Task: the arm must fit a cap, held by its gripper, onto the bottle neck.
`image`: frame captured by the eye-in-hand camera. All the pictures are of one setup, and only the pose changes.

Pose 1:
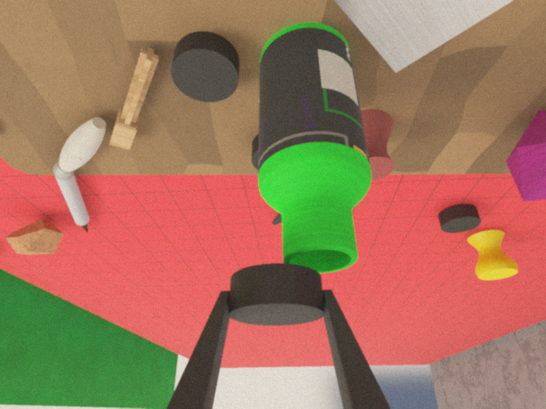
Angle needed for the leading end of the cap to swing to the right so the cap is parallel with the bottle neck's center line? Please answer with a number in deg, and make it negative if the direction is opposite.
0.0
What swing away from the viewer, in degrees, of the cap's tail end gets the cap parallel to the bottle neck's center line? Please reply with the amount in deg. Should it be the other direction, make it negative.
0.0

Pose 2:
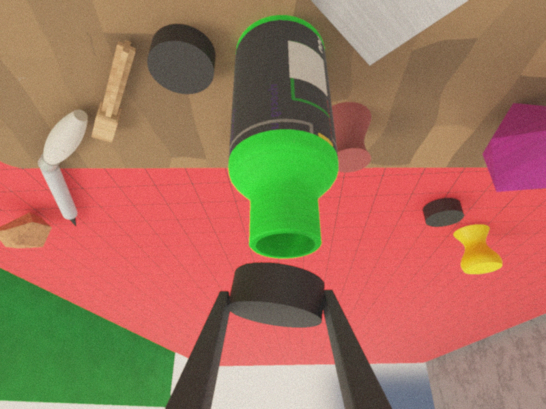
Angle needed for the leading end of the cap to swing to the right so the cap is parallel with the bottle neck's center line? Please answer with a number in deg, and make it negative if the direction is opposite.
-8.9
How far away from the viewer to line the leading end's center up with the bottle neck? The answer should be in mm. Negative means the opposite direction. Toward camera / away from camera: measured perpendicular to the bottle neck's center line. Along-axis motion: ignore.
0.5
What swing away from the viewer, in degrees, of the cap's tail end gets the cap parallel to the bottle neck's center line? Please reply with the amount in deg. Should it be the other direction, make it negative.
0.4

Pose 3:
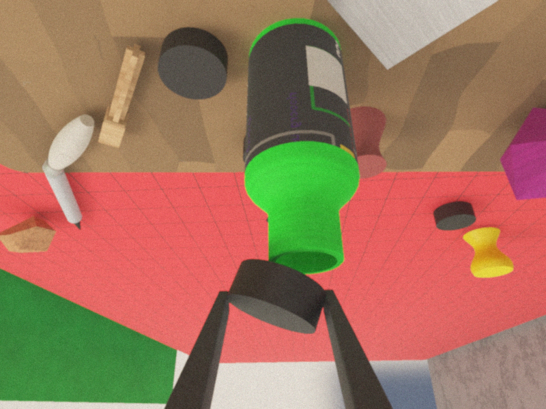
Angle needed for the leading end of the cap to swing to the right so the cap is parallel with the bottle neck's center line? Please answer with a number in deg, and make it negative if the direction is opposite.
-20.7
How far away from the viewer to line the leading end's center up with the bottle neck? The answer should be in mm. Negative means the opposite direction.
-1.1

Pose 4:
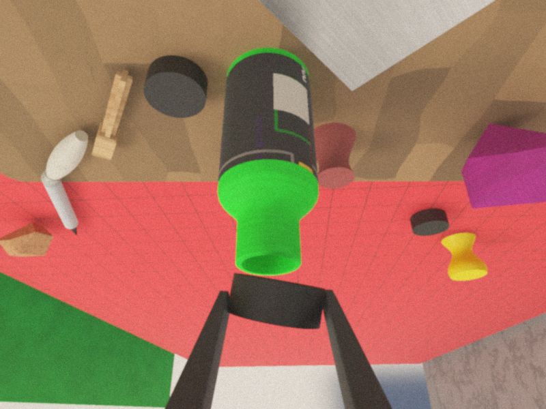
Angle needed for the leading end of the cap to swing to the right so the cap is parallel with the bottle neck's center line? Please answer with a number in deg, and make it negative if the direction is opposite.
-10.3
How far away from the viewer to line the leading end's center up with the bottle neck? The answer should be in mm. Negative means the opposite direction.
19.3
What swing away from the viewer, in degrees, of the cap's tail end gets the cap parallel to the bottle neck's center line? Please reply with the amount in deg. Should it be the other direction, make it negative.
-19.1

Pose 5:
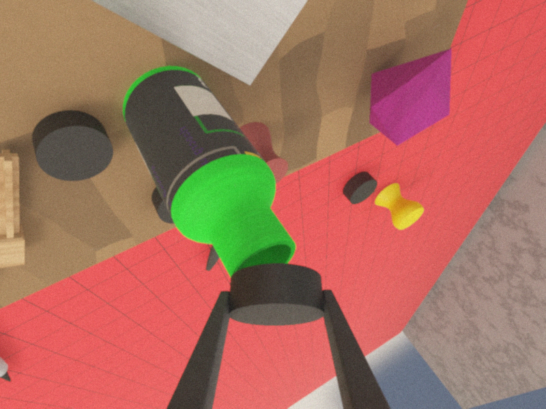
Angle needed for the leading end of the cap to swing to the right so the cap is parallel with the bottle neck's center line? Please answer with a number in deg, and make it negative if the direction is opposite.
-29.9
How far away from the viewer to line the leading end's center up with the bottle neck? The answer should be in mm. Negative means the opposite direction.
2.3
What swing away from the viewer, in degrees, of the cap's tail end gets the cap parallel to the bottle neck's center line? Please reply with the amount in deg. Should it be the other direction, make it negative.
-1.0

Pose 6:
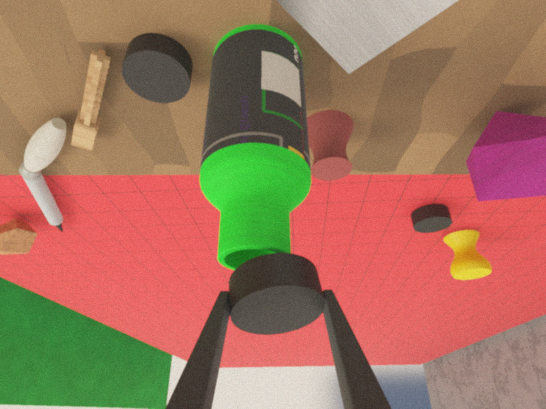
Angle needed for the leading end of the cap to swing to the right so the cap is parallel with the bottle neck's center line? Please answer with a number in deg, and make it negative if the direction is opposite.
6.6
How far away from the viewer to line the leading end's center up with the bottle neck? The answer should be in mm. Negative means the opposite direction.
-0.4
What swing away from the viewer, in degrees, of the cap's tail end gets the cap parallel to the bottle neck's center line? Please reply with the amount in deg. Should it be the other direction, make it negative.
15.3

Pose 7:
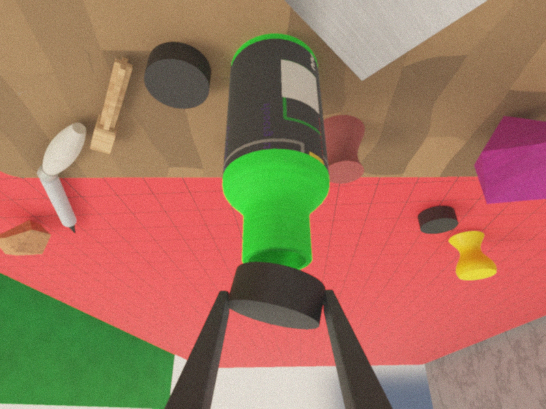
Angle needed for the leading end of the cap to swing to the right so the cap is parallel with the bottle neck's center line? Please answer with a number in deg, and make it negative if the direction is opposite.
-13.3
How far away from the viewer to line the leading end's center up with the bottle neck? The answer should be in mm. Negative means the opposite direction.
7.5
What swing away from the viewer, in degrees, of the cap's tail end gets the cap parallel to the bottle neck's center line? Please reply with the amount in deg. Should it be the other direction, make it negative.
-0.9

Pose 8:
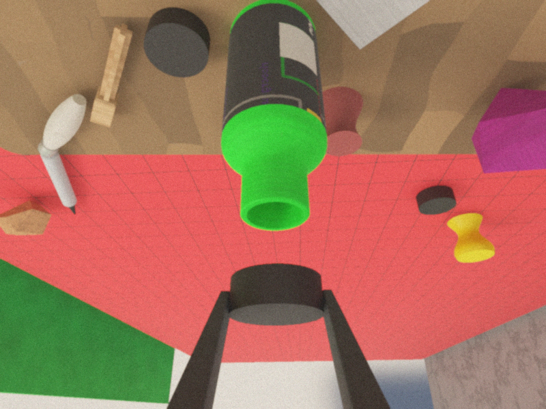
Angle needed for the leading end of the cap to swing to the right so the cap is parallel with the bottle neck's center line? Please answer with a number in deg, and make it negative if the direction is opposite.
0.0
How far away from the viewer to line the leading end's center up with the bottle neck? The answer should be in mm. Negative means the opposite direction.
0.0
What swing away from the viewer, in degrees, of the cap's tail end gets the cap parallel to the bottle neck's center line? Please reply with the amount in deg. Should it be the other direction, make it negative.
0.0
